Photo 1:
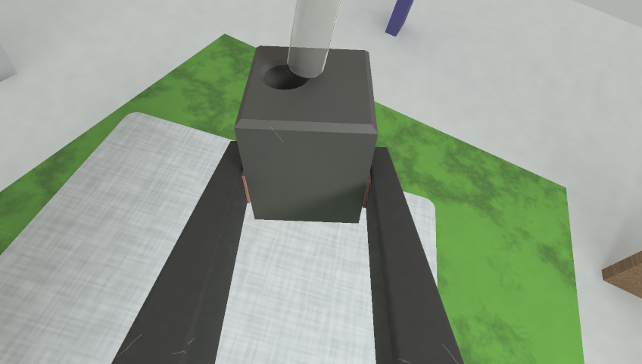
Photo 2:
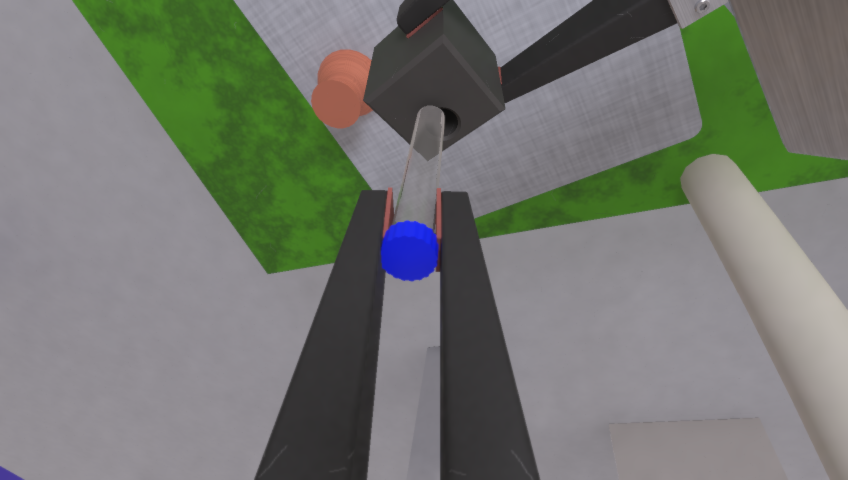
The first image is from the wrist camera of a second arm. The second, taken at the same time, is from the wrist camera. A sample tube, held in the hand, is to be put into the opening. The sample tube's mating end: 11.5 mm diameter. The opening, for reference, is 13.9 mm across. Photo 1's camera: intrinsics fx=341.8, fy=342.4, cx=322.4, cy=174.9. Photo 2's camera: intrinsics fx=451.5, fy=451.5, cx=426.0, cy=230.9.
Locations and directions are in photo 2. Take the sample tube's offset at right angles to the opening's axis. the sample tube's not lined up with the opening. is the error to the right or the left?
to the left

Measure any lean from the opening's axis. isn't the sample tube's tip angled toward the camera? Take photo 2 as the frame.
no

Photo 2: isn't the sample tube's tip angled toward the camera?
no

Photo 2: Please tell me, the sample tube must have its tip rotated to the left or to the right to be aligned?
To the left.

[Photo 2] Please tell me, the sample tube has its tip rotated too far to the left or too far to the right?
Too far to the right.

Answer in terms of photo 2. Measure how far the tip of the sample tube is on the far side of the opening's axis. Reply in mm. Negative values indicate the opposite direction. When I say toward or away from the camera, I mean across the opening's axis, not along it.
-4.7

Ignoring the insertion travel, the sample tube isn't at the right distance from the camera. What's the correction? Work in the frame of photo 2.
Move it farther from the camera.
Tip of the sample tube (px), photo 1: [305, 66]
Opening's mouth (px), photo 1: [285, 73]
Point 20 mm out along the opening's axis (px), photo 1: [281, 10]
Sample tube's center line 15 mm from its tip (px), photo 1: [314, 22]
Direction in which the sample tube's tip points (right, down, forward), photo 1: [-0.21, 0.55, 0.81]
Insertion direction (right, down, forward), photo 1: [-0.03, 0.63, 0.77]
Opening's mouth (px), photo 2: [441, 124]
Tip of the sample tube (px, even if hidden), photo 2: [430, 118]
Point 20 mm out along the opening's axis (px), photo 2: [441, 154]
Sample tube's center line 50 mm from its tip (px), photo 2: [420, 180]
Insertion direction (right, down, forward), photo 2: [0.02, -0.73, 0.68]
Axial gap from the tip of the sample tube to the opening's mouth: 2.7 mm
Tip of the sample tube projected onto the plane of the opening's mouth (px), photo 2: [430, 114]
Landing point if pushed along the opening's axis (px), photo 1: [305, 74]

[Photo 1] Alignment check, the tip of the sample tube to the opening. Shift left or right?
Left

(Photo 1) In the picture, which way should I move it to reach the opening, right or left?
left

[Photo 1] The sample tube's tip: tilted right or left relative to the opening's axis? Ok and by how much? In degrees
Left, 9.8 deg

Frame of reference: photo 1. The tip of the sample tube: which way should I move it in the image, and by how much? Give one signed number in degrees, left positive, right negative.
-9.8°
